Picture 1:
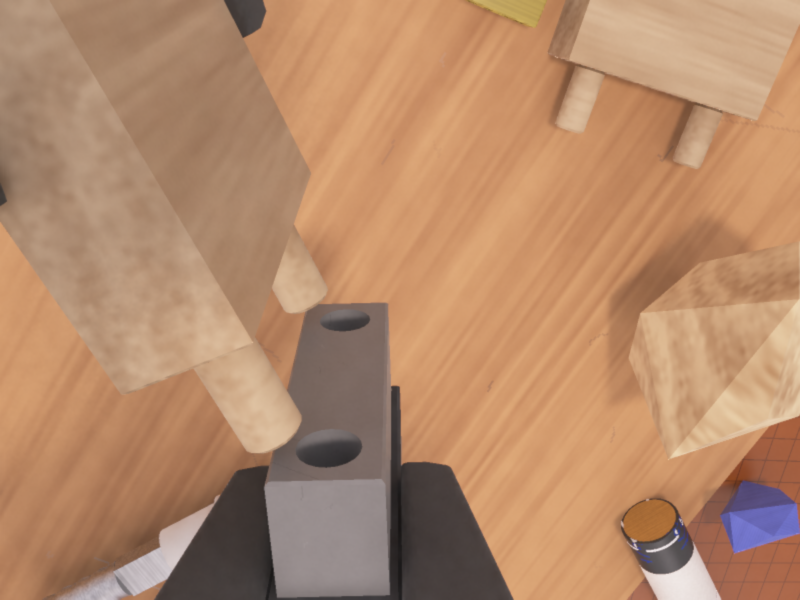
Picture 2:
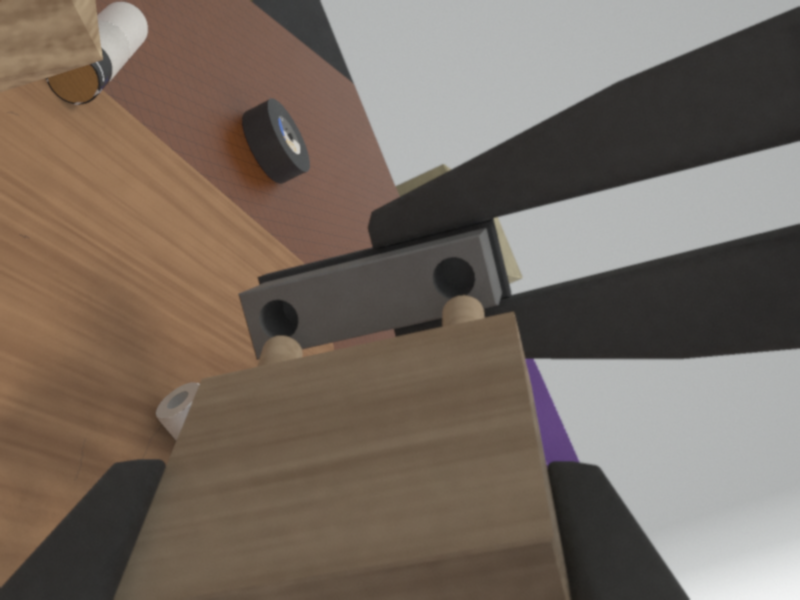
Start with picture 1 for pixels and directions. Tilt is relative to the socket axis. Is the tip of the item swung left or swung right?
It's swung right.
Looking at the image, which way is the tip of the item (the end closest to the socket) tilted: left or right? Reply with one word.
right
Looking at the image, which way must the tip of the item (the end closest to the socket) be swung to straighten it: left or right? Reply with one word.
left
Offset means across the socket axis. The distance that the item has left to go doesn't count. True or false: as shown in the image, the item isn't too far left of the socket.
False
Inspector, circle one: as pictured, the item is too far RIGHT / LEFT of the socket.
Left
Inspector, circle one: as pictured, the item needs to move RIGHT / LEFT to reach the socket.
Right
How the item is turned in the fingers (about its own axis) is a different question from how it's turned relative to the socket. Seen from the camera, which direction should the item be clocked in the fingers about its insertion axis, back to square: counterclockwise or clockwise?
clockwise
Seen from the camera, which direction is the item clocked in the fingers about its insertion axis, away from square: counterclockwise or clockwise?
counterclockwise
